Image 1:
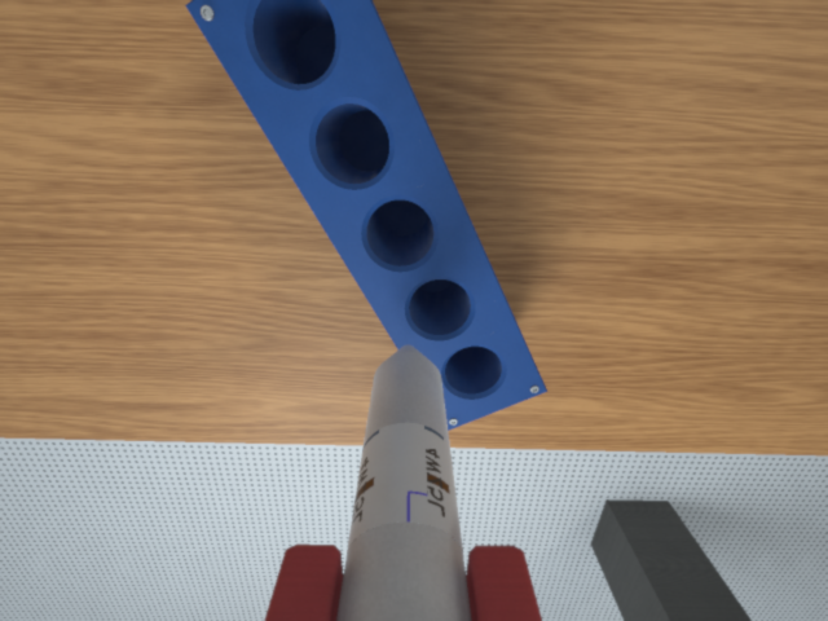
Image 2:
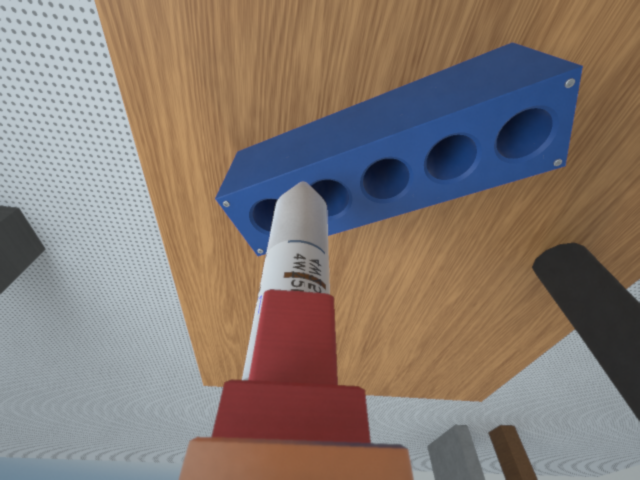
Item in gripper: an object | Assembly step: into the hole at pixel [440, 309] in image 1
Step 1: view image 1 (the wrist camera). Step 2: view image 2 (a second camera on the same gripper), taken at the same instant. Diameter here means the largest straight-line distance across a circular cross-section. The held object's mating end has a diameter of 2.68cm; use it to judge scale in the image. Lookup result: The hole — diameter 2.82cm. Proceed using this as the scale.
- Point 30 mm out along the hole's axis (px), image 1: [445, 343]
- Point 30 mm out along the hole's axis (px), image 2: [328, 230]
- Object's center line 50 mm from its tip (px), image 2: [298, 245]
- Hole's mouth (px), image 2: [327, 200]
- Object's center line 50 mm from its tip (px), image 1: [406, 430]
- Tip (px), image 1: [408, 351]
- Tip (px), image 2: [303, 186]
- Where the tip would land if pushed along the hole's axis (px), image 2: [304, 178]
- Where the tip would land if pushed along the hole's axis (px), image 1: [408, 340]
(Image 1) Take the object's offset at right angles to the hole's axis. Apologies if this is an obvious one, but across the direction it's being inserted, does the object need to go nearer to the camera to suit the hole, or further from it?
nearer
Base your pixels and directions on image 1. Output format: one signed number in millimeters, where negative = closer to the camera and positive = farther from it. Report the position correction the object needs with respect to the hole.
-14.7
